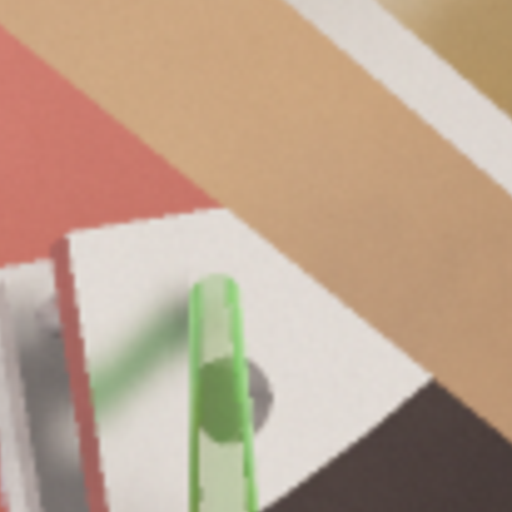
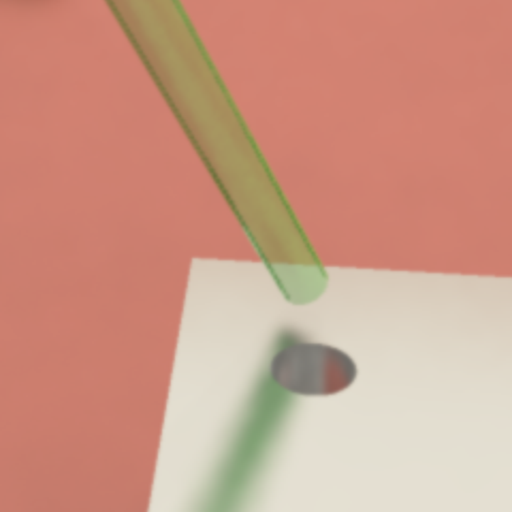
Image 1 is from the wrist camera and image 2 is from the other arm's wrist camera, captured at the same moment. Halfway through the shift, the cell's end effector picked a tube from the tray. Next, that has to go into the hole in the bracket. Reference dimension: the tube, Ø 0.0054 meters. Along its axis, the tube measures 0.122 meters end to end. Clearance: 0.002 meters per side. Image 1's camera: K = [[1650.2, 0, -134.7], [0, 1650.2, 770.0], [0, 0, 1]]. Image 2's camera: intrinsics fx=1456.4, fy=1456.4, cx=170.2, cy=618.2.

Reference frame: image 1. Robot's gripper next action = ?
Tilt the tube's back end 19 deg toward the top of the picture and 25 deg further from the camera, pivoting on its leading end. Move the tube 10.5 mm toward the bottom of the picture. Then slide it straight in.
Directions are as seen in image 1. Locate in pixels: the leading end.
[214, 299]
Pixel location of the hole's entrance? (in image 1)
[230, 400]
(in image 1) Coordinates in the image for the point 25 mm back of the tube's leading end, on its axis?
[218, 384]
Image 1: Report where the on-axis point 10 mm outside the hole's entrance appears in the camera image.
[265, 391]
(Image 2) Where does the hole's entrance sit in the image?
[313, 369]
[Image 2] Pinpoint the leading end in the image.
[304, 283]
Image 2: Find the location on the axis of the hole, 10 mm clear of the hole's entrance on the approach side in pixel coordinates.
[320, 290]
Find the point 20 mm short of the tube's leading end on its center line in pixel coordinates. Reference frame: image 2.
[243, 176]
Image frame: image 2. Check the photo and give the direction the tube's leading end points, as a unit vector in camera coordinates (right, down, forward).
[0.39, 0.34, 0.86]
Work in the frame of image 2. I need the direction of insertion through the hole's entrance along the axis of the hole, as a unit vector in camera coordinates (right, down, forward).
[0.00, 0.68, 0.73]
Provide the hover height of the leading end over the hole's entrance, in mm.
3.7
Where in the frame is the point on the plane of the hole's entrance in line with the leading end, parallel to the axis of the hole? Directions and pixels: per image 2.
[302, 312]
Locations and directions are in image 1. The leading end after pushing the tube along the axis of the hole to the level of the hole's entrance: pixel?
[202, 304]
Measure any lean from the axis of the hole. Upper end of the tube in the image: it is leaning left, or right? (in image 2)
left
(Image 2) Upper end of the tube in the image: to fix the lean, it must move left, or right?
right
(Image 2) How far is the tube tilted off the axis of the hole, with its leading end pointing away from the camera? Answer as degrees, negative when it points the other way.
+24
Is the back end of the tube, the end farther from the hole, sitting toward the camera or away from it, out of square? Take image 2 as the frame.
Toward the camera
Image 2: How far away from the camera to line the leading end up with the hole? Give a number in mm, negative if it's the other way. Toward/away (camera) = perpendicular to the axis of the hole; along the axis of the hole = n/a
-10.4
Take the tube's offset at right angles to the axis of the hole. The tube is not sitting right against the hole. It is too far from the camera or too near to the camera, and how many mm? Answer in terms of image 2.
Too far from the camera, by 10.4 mm.
